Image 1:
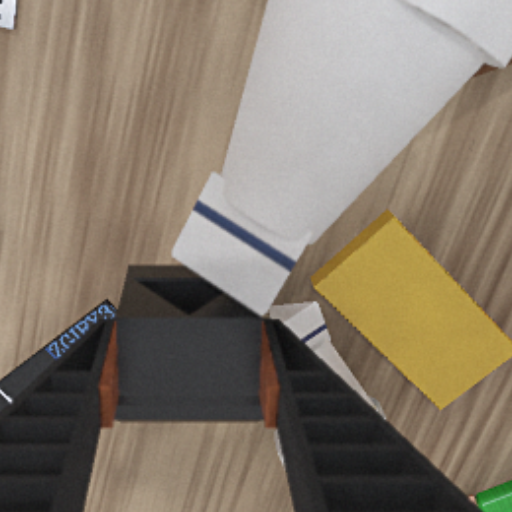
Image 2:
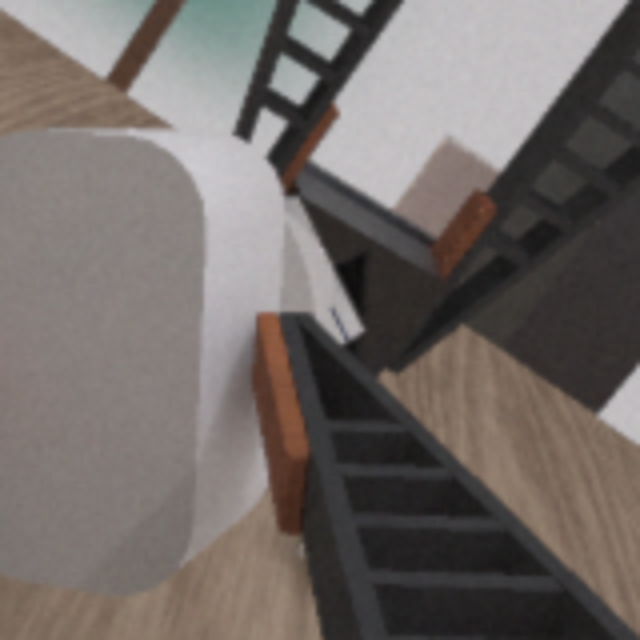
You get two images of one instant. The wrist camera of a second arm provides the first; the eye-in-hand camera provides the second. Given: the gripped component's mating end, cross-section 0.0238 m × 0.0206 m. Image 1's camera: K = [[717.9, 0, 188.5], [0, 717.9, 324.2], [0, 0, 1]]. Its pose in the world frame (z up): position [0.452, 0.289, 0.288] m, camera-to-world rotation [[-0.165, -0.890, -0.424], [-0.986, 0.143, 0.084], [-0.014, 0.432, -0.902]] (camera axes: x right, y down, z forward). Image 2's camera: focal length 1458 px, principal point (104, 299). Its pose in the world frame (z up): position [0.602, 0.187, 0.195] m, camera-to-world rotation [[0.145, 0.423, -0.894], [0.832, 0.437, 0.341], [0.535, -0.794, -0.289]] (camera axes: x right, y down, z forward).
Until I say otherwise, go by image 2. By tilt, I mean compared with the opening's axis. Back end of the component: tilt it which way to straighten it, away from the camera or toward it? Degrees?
Away from the camera, 21°
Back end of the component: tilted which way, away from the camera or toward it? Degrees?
Toward the camera, 21°
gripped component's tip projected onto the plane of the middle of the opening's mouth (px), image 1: (227, 296)
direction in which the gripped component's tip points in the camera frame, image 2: [0.39, -0.11, 0.91]
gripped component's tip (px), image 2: (294, 281)
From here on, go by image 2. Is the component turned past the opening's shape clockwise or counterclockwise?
counterclockwise
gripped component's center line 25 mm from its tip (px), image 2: (248, 298)
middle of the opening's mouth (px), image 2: (317, 321)
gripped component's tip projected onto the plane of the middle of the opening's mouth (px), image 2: (292, 273)
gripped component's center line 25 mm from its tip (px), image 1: (286, 176)
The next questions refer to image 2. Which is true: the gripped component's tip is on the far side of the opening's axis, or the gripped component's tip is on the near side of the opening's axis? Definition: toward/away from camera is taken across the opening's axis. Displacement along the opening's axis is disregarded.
near side
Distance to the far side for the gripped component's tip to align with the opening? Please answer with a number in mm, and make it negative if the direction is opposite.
9
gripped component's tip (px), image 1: (227, 281)
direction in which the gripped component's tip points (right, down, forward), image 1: [-0.45, 0.82, 0.36]
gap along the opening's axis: 3 mm
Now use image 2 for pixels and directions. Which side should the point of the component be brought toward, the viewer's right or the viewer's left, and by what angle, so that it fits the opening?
The viewer's left, 16°
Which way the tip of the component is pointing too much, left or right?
It points too much to the right.
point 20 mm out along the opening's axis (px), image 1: (189, 199)
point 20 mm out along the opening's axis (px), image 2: (332, 372)
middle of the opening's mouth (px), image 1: (189, 289)
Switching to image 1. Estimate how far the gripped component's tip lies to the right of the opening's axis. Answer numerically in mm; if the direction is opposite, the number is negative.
8
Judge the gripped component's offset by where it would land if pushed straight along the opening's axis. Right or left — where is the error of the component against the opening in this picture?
Right
